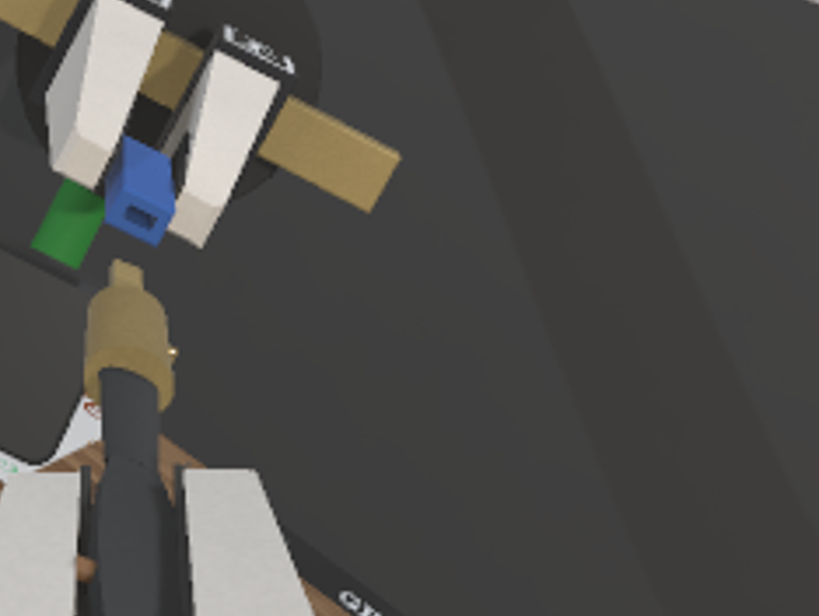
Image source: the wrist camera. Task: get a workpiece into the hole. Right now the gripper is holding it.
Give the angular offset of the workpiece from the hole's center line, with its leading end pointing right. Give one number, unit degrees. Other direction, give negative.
-0.4

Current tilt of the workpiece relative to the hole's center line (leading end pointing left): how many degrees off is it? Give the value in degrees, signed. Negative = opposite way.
0.4

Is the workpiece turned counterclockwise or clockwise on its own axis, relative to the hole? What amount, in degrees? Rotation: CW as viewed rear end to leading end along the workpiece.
Can't tell exactly from this view: probably between 3.0° clockwise and 28.0° counterclockwise. A closer look or another angle would help.

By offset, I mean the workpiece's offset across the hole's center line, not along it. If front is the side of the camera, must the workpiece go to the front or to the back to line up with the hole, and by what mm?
To the front, 2.9 mm.

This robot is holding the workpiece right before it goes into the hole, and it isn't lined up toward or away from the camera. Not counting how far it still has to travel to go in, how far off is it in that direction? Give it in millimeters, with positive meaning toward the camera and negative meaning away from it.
-2.9 mm

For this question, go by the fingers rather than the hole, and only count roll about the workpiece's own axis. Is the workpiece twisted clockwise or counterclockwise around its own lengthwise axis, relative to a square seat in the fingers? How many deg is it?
Can't tell exactly from this view: somewhere between 34.0° clockwise and 3.0° clockwise. A closer look or another angle would help.

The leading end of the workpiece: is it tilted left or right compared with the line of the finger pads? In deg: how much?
Left, 0.4°

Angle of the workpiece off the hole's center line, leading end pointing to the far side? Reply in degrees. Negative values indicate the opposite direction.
-1.2

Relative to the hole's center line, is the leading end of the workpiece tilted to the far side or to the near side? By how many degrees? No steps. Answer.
Near side, 1.2°

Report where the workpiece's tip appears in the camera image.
(125, 268)

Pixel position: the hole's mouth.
(140, 217)

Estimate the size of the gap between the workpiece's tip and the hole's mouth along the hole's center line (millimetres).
10.1 mm

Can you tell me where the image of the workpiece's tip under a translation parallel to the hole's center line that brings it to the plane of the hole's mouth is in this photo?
(125, 238)

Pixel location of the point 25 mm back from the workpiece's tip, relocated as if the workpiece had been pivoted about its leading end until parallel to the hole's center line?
(126, 362)
